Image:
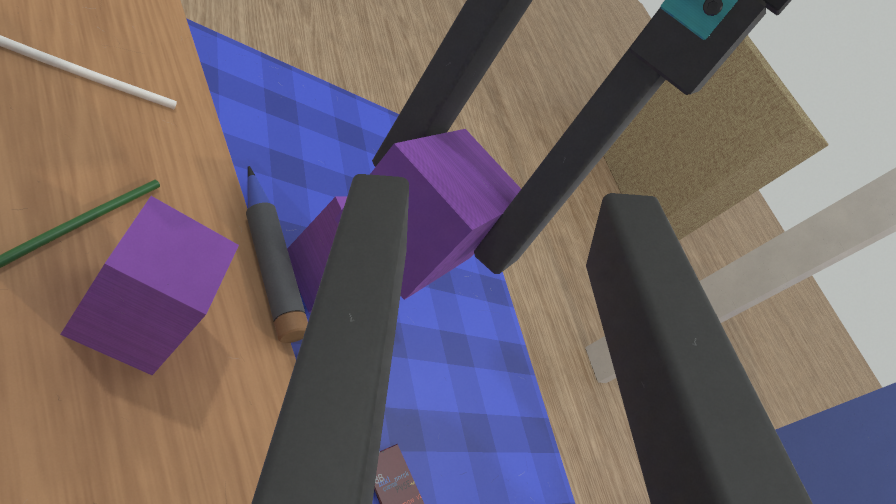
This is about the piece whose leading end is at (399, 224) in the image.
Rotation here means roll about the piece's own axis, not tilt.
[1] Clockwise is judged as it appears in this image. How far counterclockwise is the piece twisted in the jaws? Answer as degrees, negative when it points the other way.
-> -7
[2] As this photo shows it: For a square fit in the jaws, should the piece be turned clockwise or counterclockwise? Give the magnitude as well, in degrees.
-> Counterclockwise, 7°
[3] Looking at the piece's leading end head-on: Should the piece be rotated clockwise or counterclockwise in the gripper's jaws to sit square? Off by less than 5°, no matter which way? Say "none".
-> Counterclockwise
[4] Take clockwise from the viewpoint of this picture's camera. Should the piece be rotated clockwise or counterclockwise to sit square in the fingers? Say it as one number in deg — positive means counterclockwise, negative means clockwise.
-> 7
